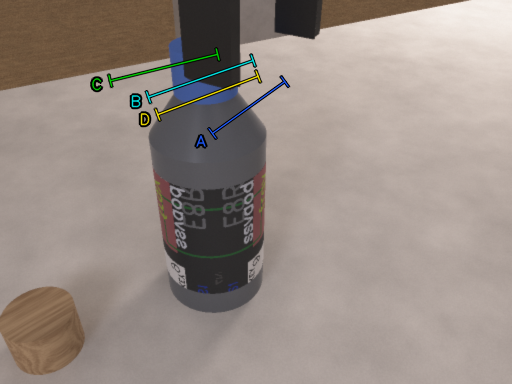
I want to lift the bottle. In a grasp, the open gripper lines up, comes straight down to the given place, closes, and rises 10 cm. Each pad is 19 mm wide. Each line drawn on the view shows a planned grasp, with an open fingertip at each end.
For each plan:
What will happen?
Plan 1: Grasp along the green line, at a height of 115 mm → The fingers miss it, and close on air.
